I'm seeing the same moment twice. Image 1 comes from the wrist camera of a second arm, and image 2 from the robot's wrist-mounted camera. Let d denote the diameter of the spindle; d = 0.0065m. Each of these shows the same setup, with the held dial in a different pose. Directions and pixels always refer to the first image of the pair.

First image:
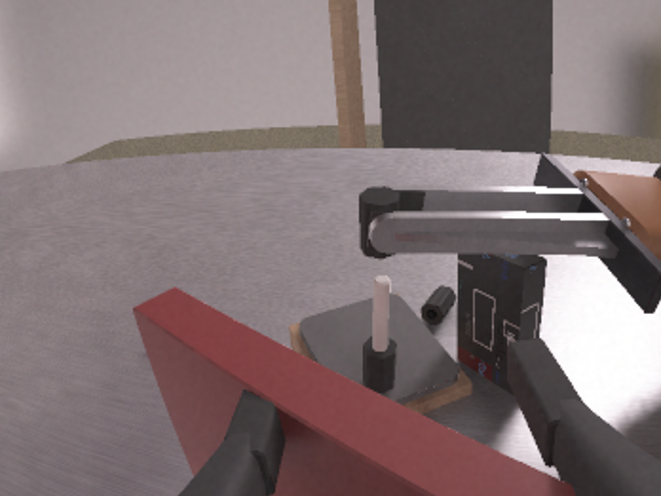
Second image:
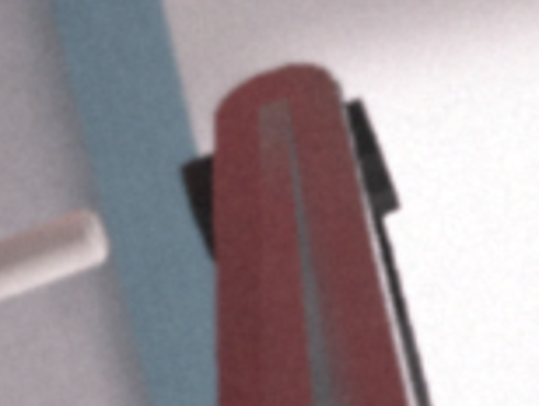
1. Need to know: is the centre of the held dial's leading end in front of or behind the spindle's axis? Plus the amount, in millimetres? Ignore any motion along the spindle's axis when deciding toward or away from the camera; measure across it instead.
3.2 mm behind
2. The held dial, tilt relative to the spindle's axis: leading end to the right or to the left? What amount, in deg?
0 degrees
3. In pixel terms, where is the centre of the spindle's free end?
(381, 278)

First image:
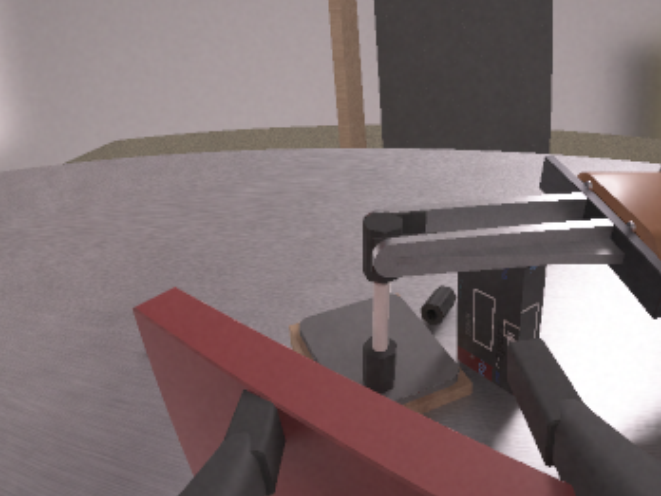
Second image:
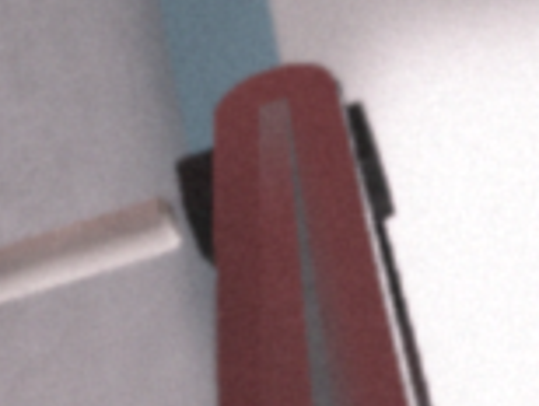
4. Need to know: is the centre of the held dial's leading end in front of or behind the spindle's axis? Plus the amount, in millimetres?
0.0 mm
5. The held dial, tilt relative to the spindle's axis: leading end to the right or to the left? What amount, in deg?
0 degrees
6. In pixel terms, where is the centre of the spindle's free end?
(381, 278)
